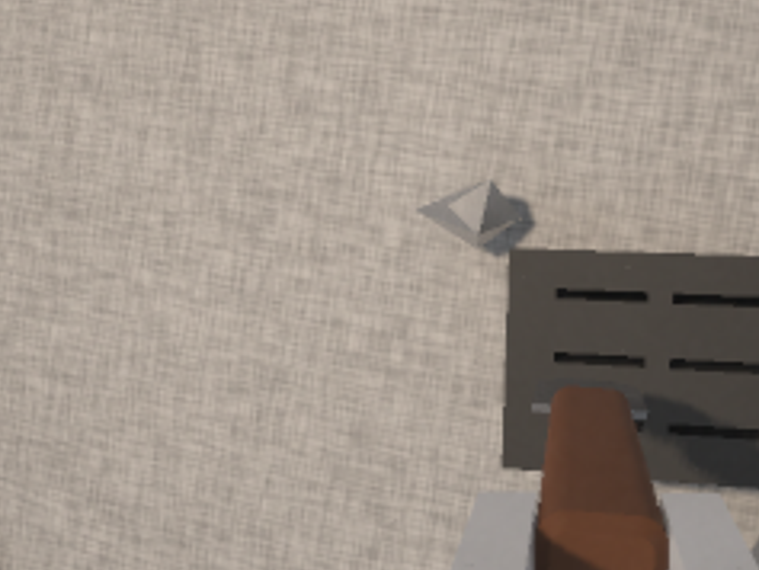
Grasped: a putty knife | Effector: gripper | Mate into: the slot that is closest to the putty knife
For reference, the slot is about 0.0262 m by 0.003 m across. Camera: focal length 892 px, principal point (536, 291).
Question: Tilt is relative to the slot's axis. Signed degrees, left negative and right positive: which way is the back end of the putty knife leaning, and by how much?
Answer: +9°
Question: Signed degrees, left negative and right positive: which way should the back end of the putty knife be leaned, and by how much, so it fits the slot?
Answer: -9°
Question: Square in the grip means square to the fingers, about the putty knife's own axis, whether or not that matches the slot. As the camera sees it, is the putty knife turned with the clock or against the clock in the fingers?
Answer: with
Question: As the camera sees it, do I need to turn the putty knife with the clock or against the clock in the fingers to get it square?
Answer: against
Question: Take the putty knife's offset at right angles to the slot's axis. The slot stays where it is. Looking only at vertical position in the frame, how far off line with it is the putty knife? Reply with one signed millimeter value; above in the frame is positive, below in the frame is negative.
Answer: -3 mm
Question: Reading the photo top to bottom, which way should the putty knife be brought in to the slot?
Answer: Toward the top
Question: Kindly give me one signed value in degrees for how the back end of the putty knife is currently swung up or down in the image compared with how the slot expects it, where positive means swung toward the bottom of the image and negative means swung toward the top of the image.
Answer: +3°
